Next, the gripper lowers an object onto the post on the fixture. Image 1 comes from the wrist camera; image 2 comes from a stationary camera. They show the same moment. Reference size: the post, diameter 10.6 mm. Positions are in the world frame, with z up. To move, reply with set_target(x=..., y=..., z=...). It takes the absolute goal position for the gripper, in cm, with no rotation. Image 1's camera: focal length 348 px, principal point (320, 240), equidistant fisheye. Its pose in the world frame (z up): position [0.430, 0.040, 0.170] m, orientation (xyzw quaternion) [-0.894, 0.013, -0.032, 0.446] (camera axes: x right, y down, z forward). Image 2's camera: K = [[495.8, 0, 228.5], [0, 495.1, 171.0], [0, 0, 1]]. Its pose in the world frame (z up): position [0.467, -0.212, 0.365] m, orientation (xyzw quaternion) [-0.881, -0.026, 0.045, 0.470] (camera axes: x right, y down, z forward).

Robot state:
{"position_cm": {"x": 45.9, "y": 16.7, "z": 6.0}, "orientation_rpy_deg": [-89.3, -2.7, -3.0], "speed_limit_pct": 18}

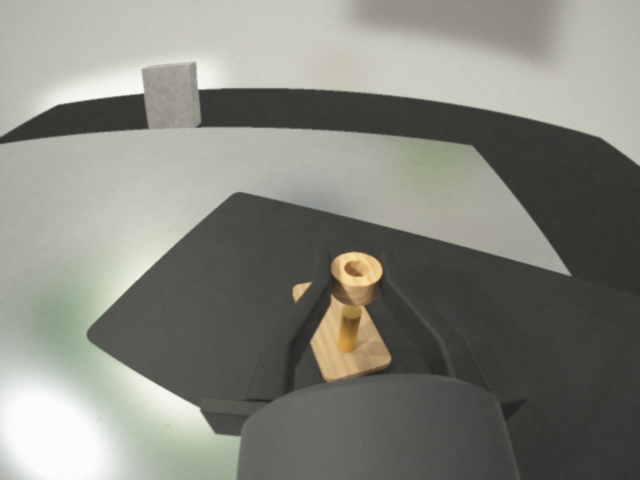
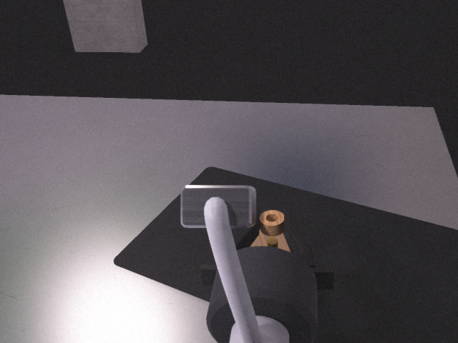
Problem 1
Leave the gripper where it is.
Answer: set_target(x=45.9, y=16.7, z=6.0)

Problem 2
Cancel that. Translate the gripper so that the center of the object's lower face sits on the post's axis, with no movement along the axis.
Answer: set_target(x=45.9, y=16.4, z=6.0)
